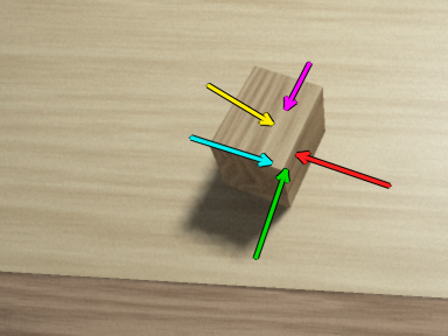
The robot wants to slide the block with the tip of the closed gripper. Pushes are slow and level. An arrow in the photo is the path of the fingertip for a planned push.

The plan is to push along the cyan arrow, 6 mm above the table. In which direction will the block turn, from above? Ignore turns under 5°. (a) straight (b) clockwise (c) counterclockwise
c
